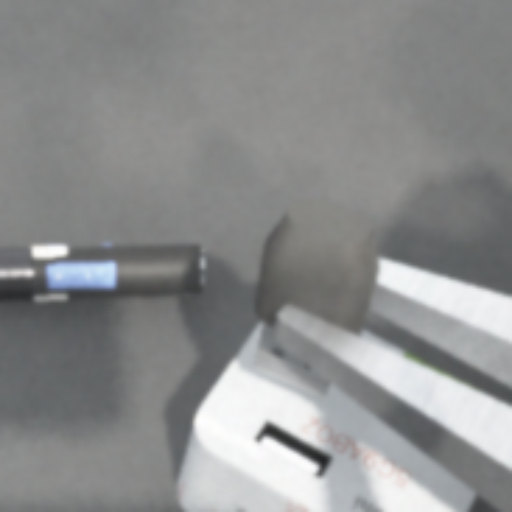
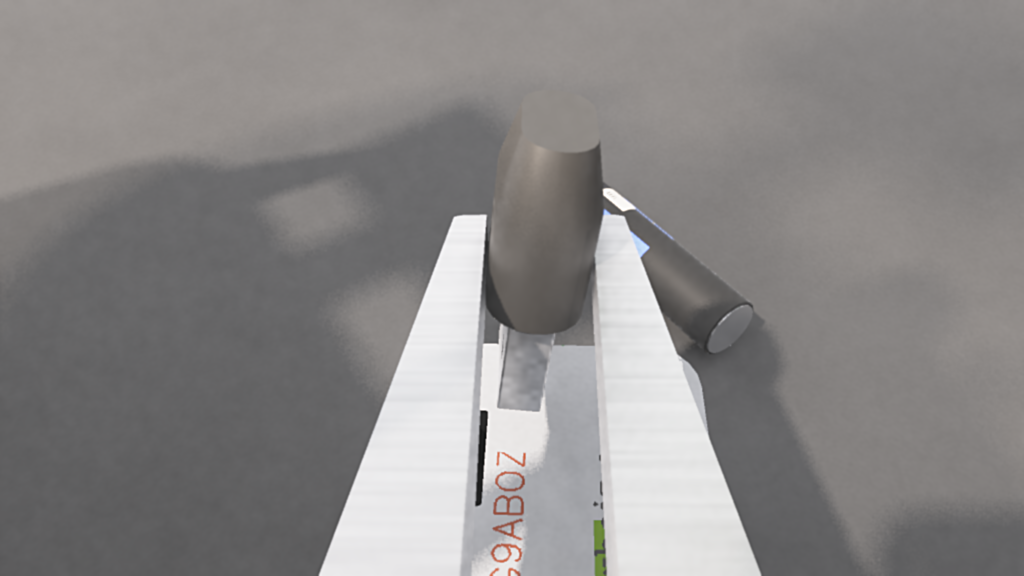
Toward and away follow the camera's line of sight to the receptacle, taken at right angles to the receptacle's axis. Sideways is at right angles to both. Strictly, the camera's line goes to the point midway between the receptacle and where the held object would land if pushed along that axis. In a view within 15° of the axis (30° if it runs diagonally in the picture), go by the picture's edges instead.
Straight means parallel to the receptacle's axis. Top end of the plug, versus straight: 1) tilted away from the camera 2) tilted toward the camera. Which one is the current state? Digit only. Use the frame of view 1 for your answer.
1

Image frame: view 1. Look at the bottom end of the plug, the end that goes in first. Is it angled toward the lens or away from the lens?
toward

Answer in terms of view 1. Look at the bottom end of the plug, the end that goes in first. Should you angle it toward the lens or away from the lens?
away

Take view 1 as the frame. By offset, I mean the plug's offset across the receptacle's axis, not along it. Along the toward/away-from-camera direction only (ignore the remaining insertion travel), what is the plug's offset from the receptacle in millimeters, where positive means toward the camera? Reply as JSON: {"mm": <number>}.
{"mm": -6.6}

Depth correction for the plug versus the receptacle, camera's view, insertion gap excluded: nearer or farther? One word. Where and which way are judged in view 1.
nearer

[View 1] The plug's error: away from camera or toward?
Away from the camera.

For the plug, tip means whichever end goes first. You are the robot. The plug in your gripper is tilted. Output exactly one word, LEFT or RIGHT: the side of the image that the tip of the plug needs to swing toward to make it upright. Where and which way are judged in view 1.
LEFT

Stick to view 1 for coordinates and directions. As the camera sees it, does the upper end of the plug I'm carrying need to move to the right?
Yes

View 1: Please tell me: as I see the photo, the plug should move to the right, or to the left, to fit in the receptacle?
To the right
